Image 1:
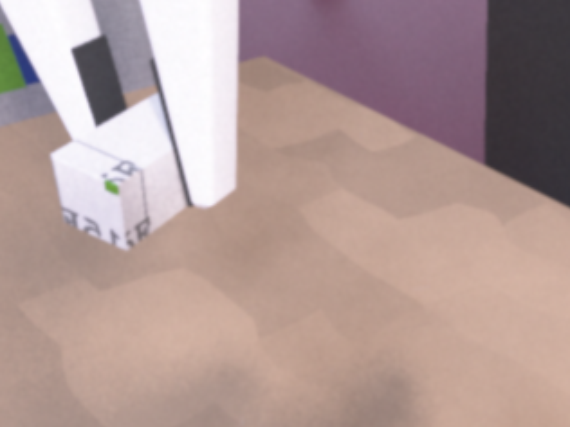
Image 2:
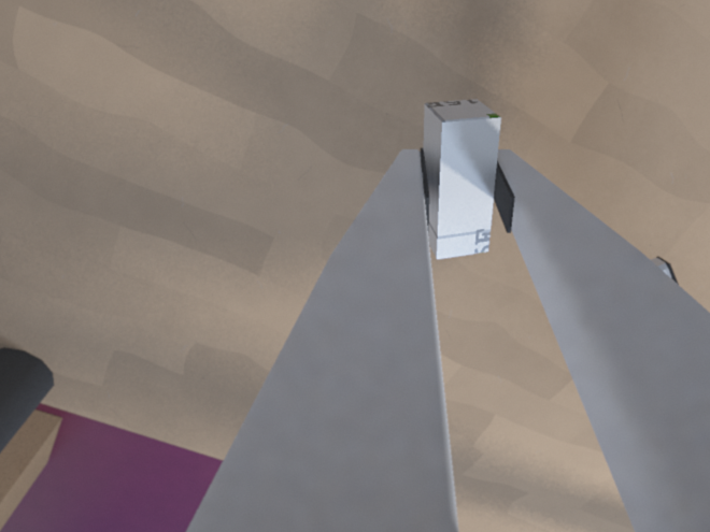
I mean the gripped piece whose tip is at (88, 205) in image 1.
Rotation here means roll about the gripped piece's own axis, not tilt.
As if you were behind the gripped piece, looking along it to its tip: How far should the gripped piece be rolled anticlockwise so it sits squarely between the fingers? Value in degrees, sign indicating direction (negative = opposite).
-14
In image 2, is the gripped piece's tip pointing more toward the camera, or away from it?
Away
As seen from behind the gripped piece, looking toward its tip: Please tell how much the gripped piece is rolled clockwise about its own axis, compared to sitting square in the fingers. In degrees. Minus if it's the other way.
-14
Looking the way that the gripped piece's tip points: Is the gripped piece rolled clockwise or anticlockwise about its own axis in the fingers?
Anticlockwise
